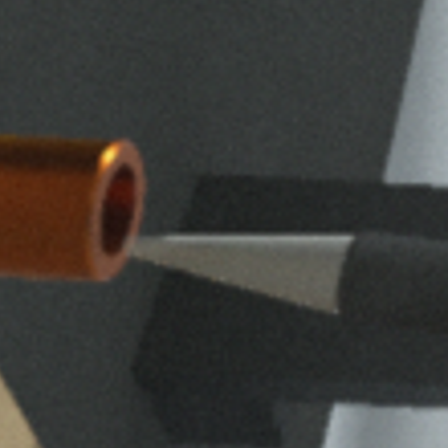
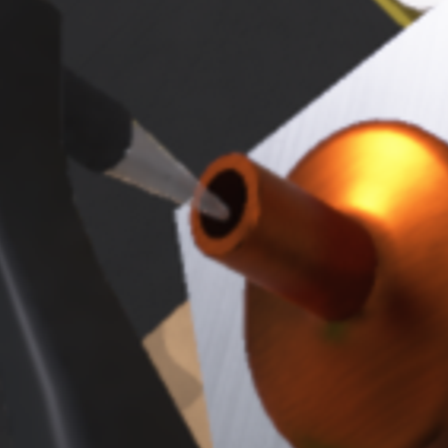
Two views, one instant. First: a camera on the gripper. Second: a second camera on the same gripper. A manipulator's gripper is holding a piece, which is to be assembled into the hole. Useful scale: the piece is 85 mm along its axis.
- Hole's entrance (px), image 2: (222, 203)
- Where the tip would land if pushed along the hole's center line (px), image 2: (233, 219)
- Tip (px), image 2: (224, 214)
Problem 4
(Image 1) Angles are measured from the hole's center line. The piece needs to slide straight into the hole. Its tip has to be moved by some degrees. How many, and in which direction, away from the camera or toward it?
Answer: 3.2 degrees, away from the camera.
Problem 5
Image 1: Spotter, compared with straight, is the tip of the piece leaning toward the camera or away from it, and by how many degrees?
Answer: Toward the camera, 3.2°
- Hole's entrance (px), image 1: (118, 210)
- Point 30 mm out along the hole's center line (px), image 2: (53, 107)
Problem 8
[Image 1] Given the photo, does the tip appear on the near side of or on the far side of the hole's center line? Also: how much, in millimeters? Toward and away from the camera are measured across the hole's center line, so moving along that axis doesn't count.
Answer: Near side, 1 mm
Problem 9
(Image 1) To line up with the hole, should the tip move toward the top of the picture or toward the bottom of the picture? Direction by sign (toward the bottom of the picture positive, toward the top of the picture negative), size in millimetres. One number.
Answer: -3
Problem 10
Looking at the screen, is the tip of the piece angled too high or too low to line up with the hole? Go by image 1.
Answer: Too high
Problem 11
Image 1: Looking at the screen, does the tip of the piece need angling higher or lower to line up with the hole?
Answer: Lower
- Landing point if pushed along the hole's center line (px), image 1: (109, 244)
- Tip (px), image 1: (126, 245)
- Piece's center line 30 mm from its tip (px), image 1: (424, 285)
